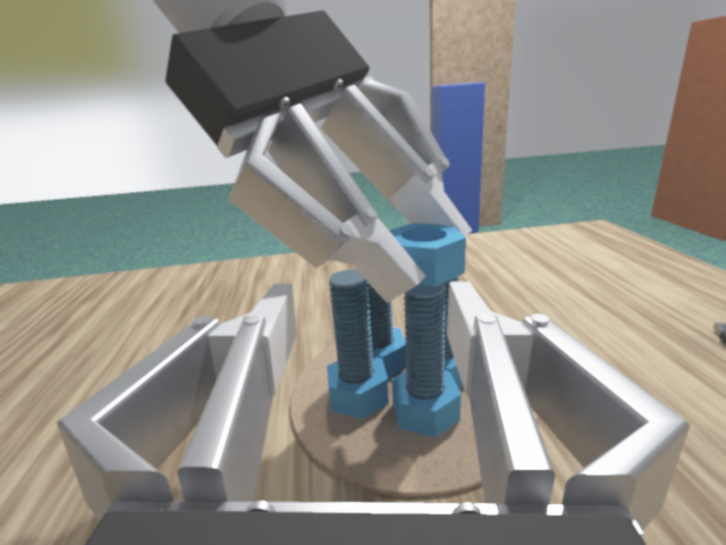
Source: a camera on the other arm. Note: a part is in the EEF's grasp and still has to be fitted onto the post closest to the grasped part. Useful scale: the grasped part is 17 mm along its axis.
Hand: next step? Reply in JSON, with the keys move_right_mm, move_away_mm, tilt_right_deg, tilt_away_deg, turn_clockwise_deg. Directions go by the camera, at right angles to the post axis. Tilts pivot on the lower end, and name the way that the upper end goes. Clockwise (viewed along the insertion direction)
{"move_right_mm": 0.1, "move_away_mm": 0.0, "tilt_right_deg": 0, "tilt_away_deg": 0, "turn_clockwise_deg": 0}

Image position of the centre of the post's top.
(424,285)

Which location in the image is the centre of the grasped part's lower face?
(424,269)

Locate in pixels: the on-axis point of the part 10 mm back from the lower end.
(423,249)

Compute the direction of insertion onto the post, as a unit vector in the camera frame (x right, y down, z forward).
[0.06, 0.92, 0.39]

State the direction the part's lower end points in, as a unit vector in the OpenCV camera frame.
[0.06, 0.92, 0.38]

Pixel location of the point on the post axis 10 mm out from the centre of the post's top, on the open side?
(424,265)

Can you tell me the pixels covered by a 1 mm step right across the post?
2.2

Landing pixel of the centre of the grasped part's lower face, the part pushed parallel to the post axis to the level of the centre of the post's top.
(424,285)

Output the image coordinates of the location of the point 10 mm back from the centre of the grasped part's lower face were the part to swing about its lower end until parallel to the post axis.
(423,249)

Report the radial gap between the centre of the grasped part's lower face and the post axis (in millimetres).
0.1
